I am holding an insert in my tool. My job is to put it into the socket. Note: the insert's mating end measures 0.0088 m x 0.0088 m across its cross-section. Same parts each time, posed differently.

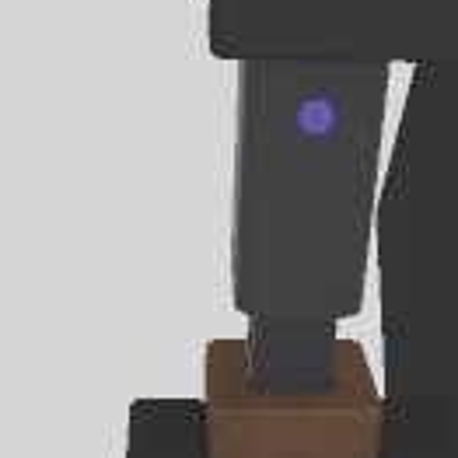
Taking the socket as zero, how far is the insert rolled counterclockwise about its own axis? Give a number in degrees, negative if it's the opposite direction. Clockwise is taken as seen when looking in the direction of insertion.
0.0
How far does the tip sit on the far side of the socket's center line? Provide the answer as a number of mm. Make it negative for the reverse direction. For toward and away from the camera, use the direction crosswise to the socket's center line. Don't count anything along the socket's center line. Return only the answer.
-1.6
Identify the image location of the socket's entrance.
(289, 372)
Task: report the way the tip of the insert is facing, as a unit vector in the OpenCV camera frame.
[-0.01, 0.83, 0.56]

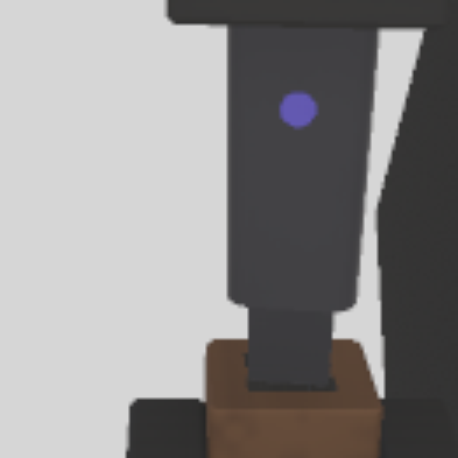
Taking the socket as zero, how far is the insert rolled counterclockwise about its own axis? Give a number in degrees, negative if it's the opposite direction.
-8.6
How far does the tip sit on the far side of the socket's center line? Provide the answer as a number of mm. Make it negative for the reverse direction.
-2.2
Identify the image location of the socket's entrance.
(289, 372)
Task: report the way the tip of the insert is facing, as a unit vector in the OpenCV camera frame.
[0.02, 0.80, 0.60]

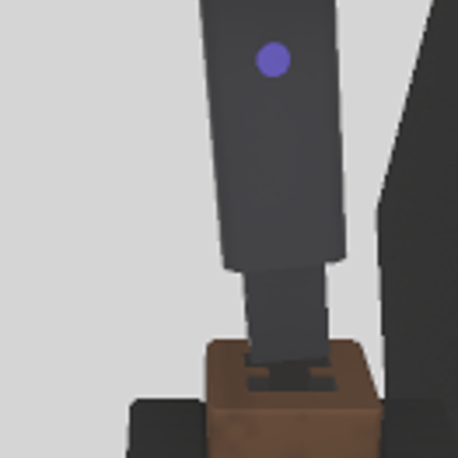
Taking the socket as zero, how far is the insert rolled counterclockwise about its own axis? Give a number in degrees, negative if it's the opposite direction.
0.4
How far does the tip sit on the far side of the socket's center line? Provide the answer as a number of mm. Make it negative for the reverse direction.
1.4
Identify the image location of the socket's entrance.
(289, 372)
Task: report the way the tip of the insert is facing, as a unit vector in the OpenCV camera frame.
[0.10, 0.92, 0.38]

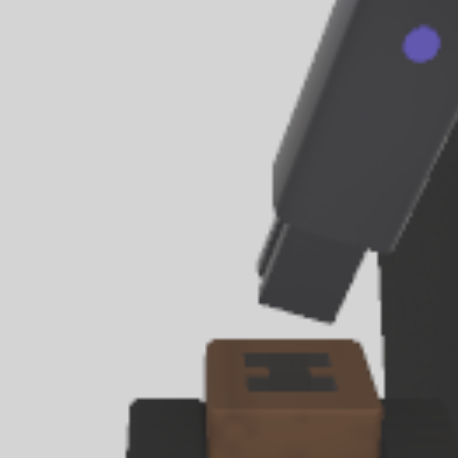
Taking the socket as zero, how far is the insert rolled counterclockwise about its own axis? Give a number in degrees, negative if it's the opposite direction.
-1.2
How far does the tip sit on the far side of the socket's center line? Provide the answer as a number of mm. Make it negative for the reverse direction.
2.4
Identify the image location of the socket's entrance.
(289, 372)
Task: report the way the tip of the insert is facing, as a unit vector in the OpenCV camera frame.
[-0.29, 0.76, 0.57]

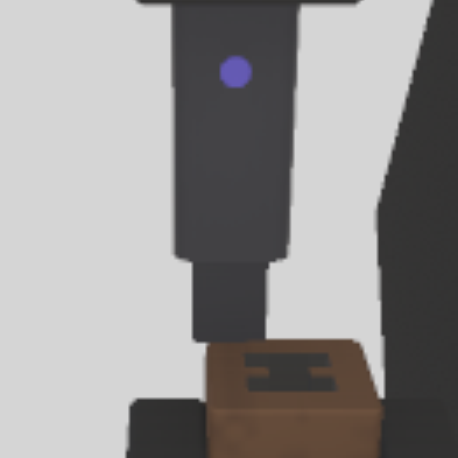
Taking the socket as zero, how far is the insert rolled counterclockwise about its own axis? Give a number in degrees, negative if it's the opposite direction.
0.0
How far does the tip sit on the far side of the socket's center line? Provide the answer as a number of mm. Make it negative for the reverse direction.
11.3
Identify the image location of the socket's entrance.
(289, 372)
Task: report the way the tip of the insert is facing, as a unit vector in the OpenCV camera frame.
[0.00, 0.88, 0.47]

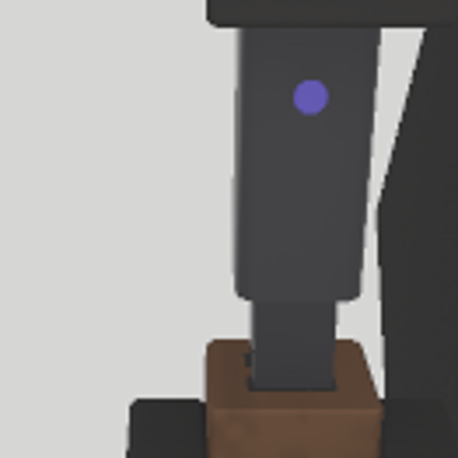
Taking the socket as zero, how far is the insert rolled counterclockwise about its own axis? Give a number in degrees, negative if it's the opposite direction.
0.0
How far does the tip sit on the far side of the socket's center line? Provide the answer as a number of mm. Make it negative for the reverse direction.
0.0
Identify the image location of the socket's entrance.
(289, 372)
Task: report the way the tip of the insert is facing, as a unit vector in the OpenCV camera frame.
[0.00, 0.89, 0.45]
